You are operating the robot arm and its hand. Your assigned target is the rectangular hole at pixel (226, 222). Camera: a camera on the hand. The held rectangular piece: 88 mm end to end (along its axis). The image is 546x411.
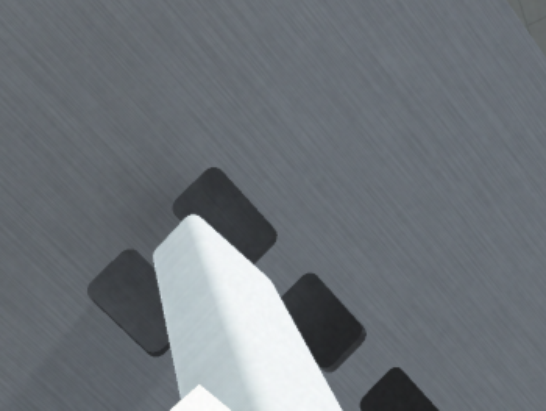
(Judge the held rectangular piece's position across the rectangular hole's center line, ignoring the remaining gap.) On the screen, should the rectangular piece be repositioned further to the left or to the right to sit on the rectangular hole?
It should be repositioned further to the right.
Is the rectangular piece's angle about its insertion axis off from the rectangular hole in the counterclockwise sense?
Yes.
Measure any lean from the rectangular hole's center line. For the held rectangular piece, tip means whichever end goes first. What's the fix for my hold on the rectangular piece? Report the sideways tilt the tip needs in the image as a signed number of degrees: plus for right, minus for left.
-12°
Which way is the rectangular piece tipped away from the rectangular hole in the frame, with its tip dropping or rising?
dropping
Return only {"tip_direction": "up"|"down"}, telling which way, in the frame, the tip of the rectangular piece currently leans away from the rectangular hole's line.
{"tip_direction": "down"}
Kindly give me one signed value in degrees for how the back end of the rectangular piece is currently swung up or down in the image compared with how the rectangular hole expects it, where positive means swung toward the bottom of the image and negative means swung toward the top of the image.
-3°
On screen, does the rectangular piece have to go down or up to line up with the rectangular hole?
Up
